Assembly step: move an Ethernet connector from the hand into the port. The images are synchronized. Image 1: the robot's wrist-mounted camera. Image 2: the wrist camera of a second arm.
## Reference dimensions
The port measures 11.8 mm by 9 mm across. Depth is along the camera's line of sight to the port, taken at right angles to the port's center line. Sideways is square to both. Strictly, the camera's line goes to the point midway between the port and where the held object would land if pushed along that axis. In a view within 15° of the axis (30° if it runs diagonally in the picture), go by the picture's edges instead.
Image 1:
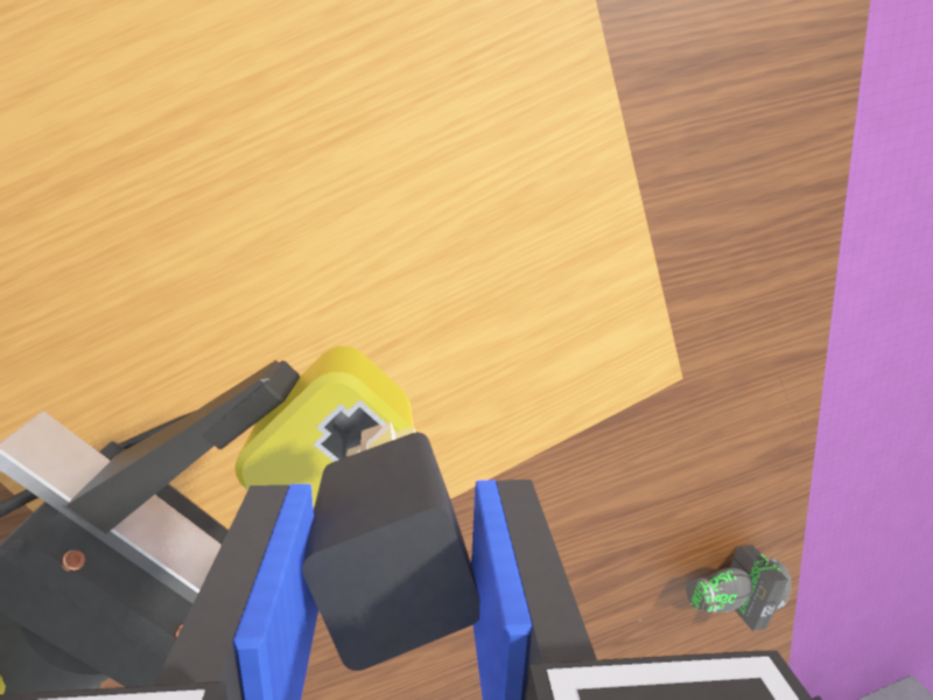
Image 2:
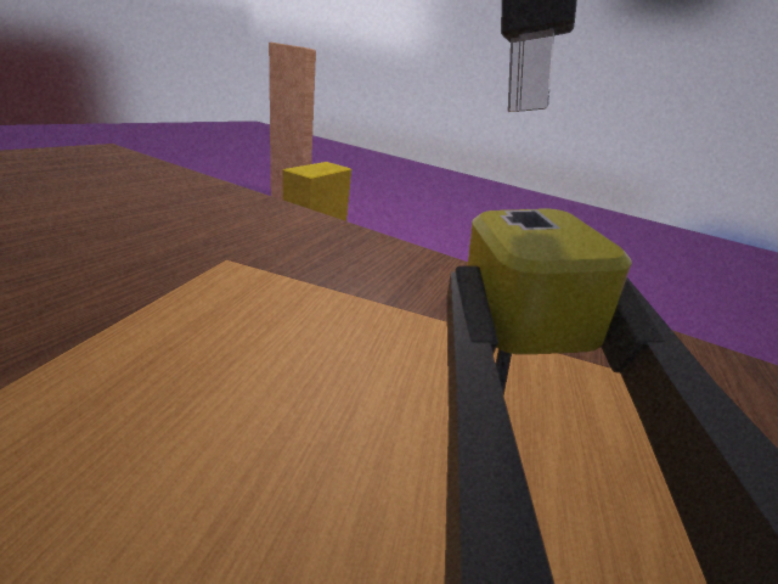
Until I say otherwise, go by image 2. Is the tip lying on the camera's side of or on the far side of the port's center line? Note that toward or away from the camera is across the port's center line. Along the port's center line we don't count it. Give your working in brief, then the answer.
Image 2: tip at [532, 109], port at [530, 219]
Image 1: tip at [387, 454], port at [351, 435]
Let g be the gap along the axis, d the offset away from image 2's camera, and s the offset to the right in image 2
s ≈ -4.1 mm
In image 2 it looks 25.5 mm out along the axis: 0.95 g + 0.31 d + 0.01 s = 25.5
In image 1 it looks 6.2 mm across the axis (right is positive): 0.88 d + 0.48 s = 6.2
Solving: g = 23.9 mm, d = 9.3 mm
Final answer: far side

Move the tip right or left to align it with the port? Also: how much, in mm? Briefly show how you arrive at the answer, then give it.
Tip at [532, 109], port at [530, 219]
Gap along the axis ≈ 23.8 mm
Pushed straight in, it lands at [516, 206]
Its miss has a component of 16.3 px left
Scale that way ≈ 4.02 px/mm
Offset = 16.3 / 4.02 = 4.1 mm
Final answer: right, 4.1 mm

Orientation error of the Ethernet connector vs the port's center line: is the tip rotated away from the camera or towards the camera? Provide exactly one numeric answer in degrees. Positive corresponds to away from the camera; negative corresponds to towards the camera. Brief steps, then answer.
If it were straight, the Ethernet connector would be seen about 86° from end-on
It's seen about 89° from end-on
Its tail end leans 89 - 86 = 3° away from the camera, so its tip points towards the camera
Final answer: -3

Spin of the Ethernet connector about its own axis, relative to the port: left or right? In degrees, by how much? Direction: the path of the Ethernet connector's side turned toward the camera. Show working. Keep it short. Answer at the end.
Across its tip, its midline runs from [513, 111] to [552, 107]
Matched to the port, that would run from [514, 111] to [550, 107]
So it's rolled about 26° left
Final answer: left, 26 degrees
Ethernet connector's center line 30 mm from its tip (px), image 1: [392, 543]
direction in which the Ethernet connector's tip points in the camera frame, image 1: [-0.17, -0.17, 0.97]
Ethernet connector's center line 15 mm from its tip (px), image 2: [537, 34]
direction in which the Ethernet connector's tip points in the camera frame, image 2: [0.10, 0.89, 0.44]
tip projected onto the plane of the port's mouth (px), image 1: [385, 403]

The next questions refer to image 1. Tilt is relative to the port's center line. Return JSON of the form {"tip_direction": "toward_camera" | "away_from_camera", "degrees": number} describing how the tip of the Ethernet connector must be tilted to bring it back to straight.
{"tip_direction": "toward_camera", "degrees": 7}

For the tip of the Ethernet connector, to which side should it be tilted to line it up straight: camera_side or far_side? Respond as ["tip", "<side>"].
["tip", "camera_side"]

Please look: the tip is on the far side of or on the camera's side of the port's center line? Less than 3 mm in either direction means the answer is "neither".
camera's side

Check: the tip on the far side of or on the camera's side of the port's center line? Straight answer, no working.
camera's side
